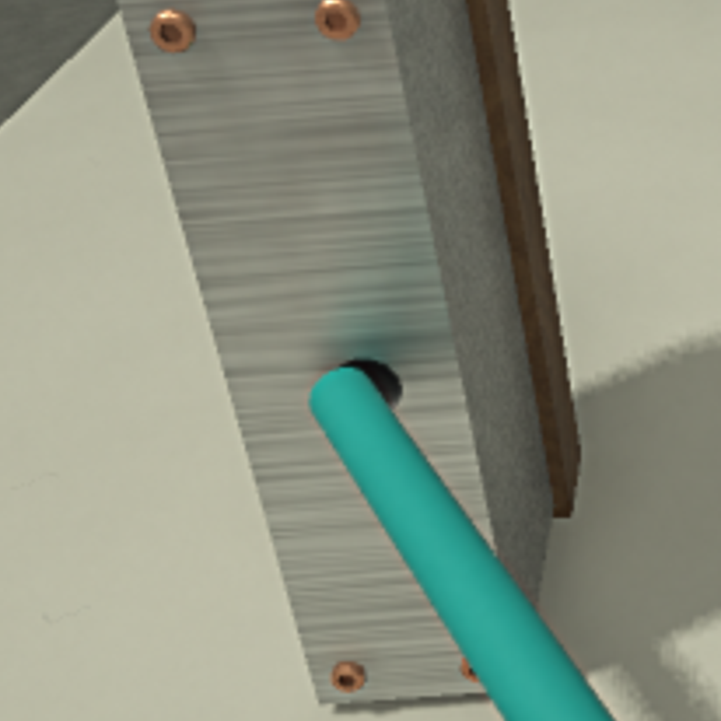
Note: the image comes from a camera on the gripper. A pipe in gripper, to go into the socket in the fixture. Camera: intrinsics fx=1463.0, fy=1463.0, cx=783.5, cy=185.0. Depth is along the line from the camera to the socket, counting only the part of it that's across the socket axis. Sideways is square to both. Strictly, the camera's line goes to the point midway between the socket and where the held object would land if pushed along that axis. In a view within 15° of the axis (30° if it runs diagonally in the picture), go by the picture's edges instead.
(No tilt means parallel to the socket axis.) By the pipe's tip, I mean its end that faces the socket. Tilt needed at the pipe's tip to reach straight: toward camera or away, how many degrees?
Toward, 16°
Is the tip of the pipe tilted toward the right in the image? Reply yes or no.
no
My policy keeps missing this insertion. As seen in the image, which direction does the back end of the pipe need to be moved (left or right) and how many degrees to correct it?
Left, 26 degrees
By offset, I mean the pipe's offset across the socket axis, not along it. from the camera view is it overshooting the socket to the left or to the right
to the left
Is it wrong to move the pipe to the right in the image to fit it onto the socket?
No
